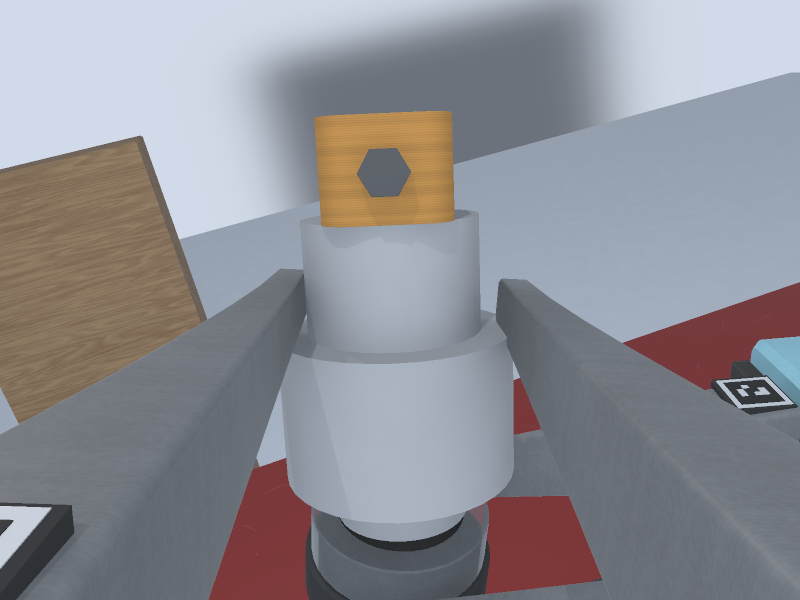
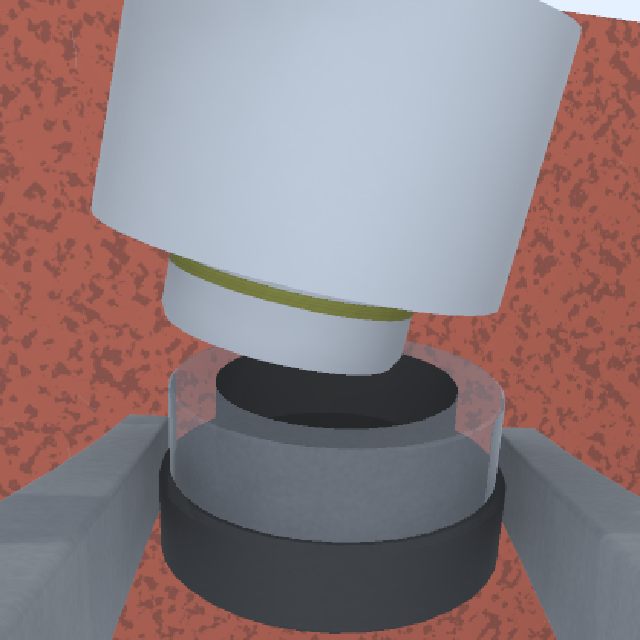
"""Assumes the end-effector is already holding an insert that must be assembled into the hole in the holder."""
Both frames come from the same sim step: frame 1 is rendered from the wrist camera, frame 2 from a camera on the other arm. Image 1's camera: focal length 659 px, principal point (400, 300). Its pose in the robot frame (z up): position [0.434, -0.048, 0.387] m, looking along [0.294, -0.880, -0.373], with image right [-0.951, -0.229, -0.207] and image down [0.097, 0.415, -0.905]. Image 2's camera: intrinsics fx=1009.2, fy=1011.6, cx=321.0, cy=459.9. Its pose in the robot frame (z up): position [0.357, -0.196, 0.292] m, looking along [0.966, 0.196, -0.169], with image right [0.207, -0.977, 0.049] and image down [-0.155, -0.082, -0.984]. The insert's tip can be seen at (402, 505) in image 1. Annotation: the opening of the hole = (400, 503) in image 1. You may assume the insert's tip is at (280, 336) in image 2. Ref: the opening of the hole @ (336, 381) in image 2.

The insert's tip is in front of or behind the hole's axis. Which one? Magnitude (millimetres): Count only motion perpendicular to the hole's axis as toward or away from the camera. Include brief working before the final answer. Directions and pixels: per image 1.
Image 1: tip at (402, 505), hole at (400, 503)
Image 2: tip at (280, 336), hole at (336, 381)
Let g be the gap along the axis, d the offset away from image 1's camera, and s the offset to the right in image 1
s ≈ 0.5 mm
In image 1 it looks -0.3 mm out along the axis: 0.76 g + 0.65 d = -0.3
In image 2 it looks -7.6 mm across the axis (right is positive): 1.0 d = -7.6
Solving: g = 6.1 mm, d = -7.6 mm
Answer: in front, 7.6 mm

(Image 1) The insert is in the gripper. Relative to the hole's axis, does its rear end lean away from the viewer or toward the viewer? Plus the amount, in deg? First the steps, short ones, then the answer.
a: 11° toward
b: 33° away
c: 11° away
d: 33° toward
If it were straight, the insert would be seen about 50° from end-on
It's seen about 61° from end-on
Its rear end leans 61 - 50 = 11° away from the viewer, so its tip points toward the viewer
Answer: c

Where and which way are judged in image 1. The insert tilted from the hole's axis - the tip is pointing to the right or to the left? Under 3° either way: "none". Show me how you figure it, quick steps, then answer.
Tip at (402, 505)
50 mm back along its center line: (393, 297)
If it were straight, that would be at (415, 311)
The difference has a component of 23.8 px to the left
At about 4.72 px/mm, that's 23.8 / 4.72 = 5.0 mm
Its rear end leans asin(5.0 / 50) = 6° that way, so its tip points to the right
Answer: right
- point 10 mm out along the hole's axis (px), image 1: (402, 471)
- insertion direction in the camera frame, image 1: [-0.05, 0.92, 0.39]
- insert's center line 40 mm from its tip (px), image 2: (355, 6)
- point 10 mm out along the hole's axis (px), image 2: (340, 307)
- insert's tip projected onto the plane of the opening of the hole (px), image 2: (279, 380)
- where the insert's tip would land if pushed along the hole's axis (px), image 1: (401, 525)

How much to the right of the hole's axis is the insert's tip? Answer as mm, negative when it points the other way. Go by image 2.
-7.6

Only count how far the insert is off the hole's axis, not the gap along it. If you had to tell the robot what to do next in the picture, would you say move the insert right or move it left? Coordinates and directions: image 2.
I'd say move it right.
